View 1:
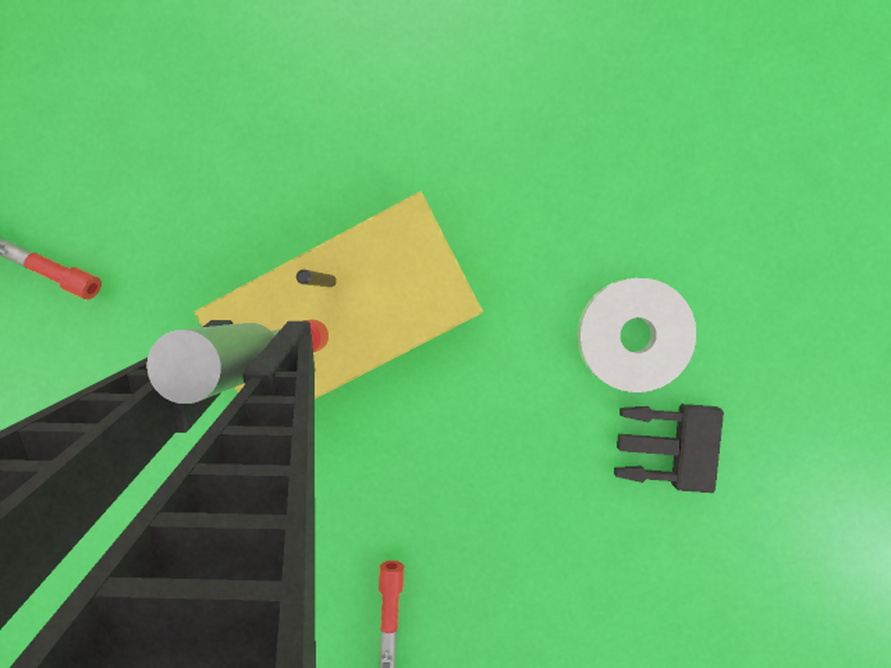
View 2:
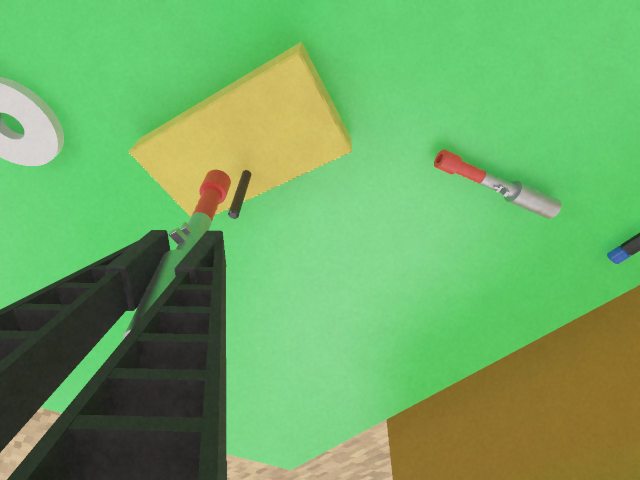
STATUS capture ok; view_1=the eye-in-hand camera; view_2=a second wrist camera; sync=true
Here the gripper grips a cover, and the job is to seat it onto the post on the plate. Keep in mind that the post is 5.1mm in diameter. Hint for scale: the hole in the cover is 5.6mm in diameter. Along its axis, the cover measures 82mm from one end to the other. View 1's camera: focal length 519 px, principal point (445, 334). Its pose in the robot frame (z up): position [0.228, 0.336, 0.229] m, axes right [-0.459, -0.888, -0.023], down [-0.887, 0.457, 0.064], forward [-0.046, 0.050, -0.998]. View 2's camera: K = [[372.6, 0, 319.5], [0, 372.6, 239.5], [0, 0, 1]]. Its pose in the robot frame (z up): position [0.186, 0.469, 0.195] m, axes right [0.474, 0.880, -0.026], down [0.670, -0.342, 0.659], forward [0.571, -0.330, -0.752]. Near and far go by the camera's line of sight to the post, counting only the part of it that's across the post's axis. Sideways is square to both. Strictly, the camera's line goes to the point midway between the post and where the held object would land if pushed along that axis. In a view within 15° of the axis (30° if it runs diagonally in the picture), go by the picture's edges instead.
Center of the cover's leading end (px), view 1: (312, 335)
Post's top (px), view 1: (302, 276)
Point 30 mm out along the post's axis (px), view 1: (270, 271)
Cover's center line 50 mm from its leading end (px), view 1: (254, 349)
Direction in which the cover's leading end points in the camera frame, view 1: [0.02, -0.06, 1.00]
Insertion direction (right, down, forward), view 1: [0.02, -0.06, 1.00]
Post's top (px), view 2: (233, 215)
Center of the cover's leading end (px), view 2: (218, 180)
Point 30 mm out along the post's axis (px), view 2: (218, 260)
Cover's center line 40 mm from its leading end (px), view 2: (192, 240)
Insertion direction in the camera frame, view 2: [0.03, -0.66, 0.75]
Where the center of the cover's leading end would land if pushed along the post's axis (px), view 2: (218, 180)
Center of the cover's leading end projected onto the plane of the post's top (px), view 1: (312, 335)

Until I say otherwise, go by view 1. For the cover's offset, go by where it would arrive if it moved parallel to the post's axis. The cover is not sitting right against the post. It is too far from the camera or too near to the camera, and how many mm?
Too near to the camera, by 2.3 mm.

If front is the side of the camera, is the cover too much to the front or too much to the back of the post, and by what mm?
Too much to the front, 2.3 mm.

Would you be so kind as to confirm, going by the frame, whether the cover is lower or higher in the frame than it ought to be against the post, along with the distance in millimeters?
Lower, 19.8 mm

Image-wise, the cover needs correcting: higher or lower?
Higher

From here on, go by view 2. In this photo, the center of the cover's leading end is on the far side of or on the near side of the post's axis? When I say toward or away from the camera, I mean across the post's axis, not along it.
Near side

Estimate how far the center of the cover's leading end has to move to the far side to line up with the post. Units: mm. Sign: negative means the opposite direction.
16.3
